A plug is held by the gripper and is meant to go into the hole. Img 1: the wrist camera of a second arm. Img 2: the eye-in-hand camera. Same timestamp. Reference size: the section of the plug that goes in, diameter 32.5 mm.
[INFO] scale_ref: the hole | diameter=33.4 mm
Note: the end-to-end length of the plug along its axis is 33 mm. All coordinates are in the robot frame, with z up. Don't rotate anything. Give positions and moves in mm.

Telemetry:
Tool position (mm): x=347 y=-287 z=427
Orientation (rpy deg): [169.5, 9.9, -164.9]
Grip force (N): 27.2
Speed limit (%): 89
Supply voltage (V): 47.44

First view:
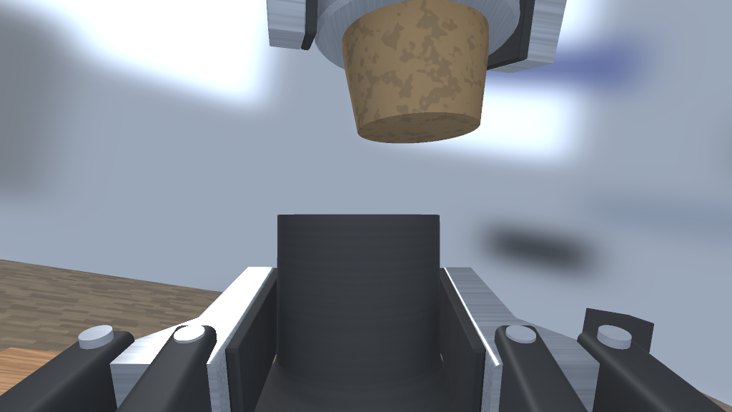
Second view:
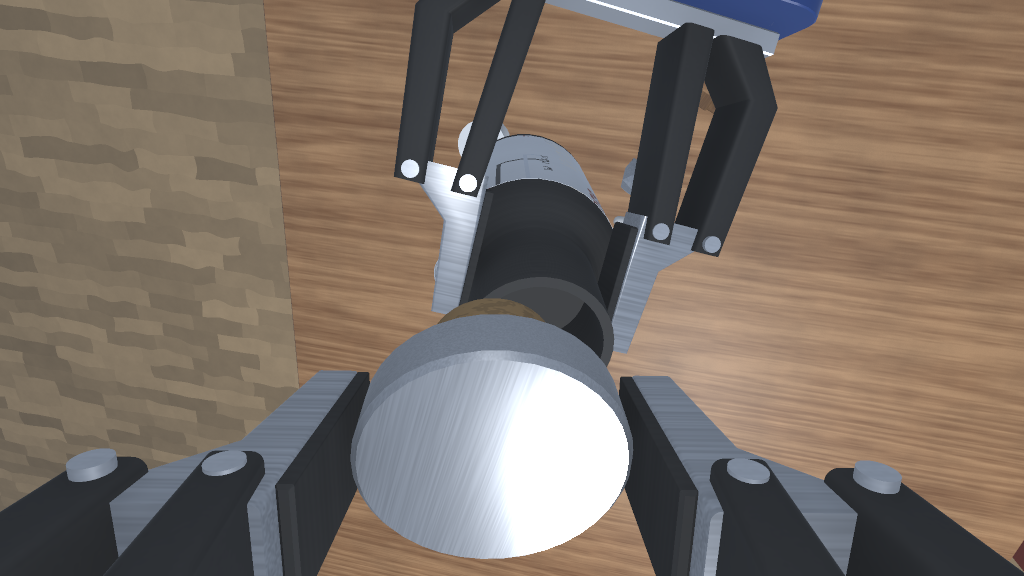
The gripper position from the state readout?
x=347 y=-287 z=427
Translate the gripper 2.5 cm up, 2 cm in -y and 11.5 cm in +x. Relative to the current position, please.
x=115 y=-20 z=25
